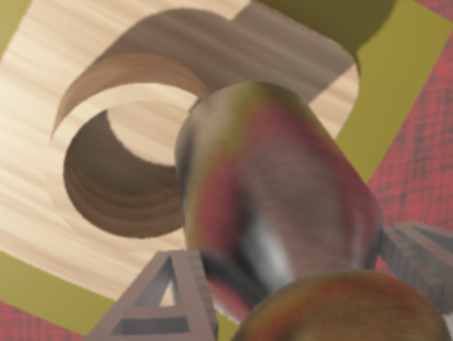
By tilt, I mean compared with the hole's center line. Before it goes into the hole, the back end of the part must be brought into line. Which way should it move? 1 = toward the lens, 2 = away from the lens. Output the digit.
1
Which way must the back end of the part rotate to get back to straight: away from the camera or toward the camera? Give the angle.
Toward the camera, 2°
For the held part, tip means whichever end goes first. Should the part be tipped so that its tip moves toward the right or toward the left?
Its tip should move toward the left.
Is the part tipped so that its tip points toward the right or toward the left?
Its tip points toward the right.
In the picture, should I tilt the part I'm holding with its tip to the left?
Yes
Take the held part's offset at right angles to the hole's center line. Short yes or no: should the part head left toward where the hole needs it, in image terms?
Yes
